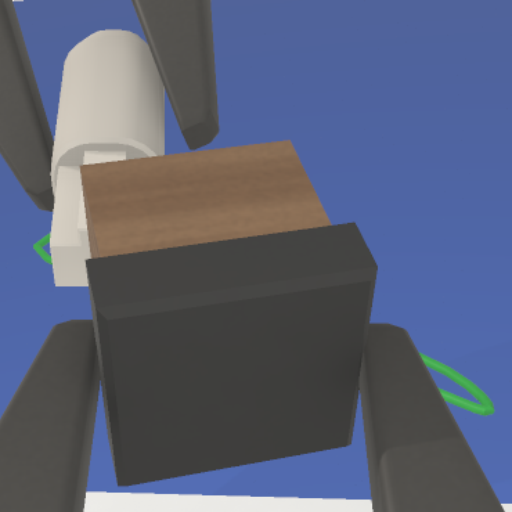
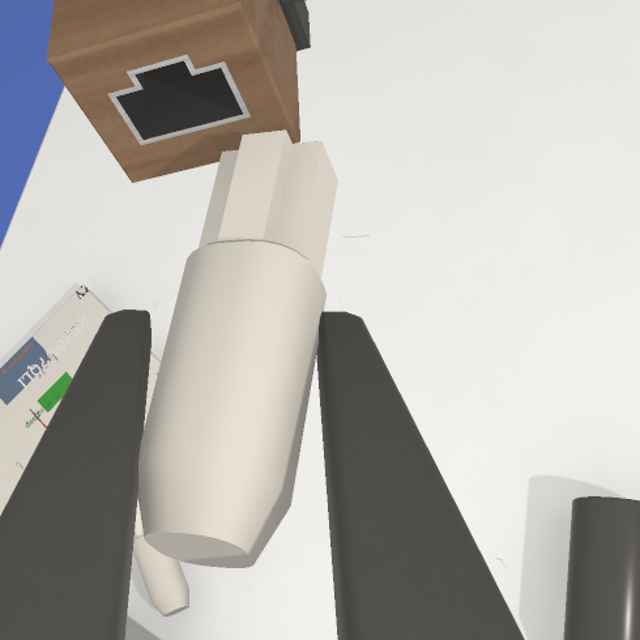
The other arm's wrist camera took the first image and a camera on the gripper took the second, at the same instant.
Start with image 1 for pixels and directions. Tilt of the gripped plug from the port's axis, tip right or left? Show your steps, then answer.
Tip at (103, 266)
30 mm back along its center line: (112, 118)
If it were straight, that would be at (70, 127)
The difference has a component of 42.6 px right
At about 7.4 px/mm, that's 42.6 / 7.4 = 5.8 mm
Its rear end leans asin(5.8 / 30) = 11° that way, so its tip points left
So: Left
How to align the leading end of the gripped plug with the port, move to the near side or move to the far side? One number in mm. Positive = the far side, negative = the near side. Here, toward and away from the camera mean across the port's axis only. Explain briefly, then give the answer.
Image 1: tip at (103, 266), port at (188, 233)
Image 2: tip at (280, 164), port at (180, 105)
Let g be the gap along the axis, d the offset away from image 1's camera, and s the offset to the right in image 1
s ≈ -10.2 mm
In image 1 it looks -0.6 mm out along the axis: 0.63 g - 0.77 d - 0.06 s = -0.6
In image 2 it looks 5.8 mm out along the axis: 0.71 g + 0.68 d + 0.18 s = 5.8
Solving: g = 5.2 mm, d = 5.8 mm
So: -5.8
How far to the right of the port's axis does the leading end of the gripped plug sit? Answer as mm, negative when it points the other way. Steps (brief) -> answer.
Tip at (103, 266), port at (188, 233)
Gap along the axis ≈ 5.2 mm
Pushed straight in, it lands at (109, 295)
Its miss has a component of 92.7 px left
Scale that way ≈ 9.06 px/mm
Offset = 92.7 / 9.06 = 10.2 mm
So: -10.2
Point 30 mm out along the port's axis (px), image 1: (141, 91)
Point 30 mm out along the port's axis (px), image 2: (172, 339)
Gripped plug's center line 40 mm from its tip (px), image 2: (210, 501)
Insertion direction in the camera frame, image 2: [0.00, -0.88, 0.48]
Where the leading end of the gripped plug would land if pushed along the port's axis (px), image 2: (279, 129)
